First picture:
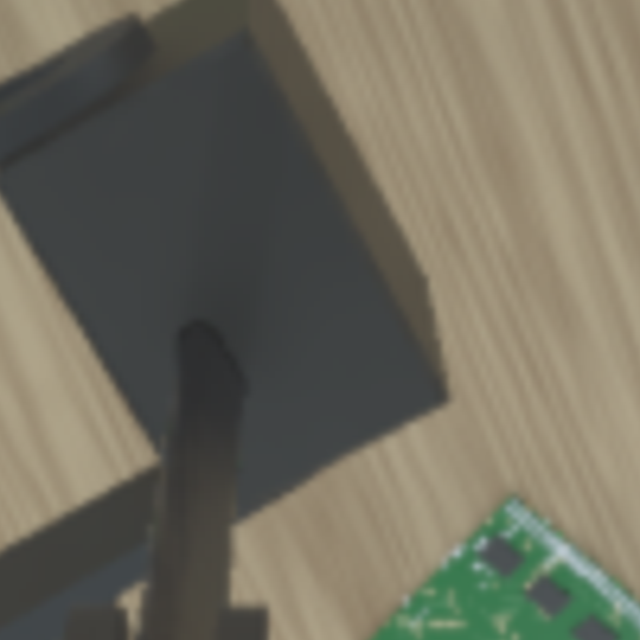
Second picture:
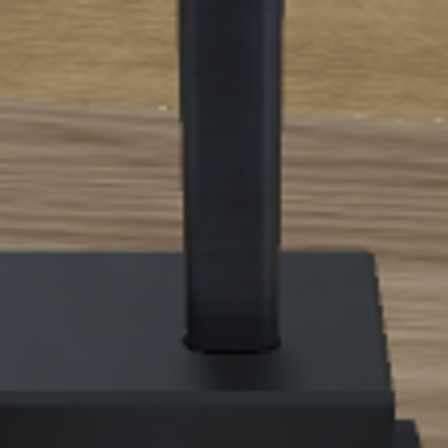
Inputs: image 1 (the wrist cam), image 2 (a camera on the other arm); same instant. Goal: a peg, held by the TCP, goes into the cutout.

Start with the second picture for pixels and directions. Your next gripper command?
It's lined up and straight, so push it straight in.
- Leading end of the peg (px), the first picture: [211, 367]
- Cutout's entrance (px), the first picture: [211, 366]
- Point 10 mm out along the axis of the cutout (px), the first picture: [207, 403]
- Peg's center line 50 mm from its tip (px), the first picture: [186, 599]
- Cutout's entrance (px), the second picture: [231, 340]
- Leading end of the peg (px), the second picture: [232, 338]
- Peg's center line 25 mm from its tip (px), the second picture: [230, 49]
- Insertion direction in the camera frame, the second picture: [0.00, 0.77, 0.63]
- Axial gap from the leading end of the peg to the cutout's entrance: 0.2 mm
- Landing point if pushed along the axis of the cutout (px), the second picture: [232, 340]
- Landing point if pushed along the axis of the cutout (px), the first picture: [211, 366]
